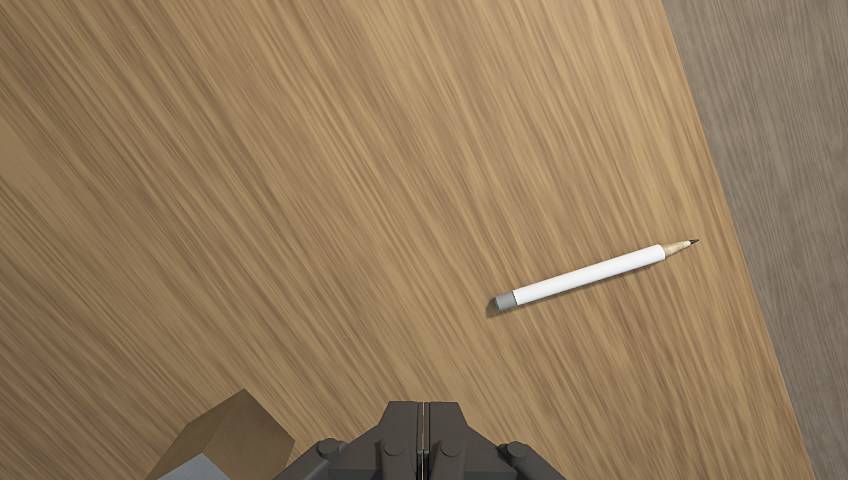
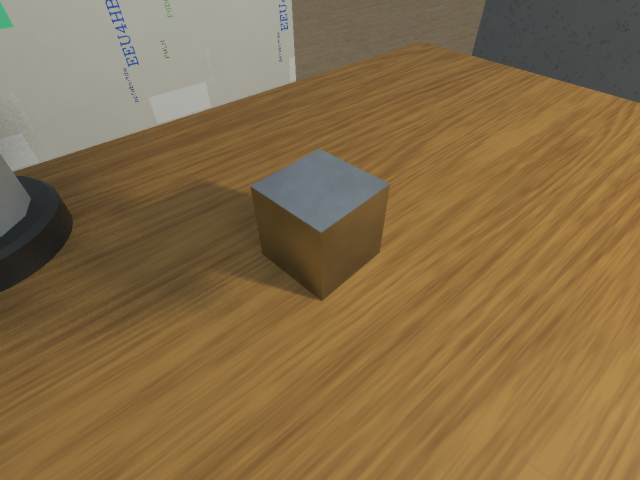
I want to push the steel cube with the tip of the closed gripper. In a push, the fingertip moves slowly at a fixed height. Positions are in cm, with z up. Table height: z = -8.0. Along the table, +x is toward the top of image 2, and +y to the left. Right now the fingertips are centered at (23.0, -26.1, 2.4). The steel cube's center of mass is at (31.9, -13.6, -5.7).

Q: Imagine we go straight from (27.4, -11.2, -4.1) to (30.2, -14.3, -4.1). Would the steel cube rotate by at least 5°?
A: Yes
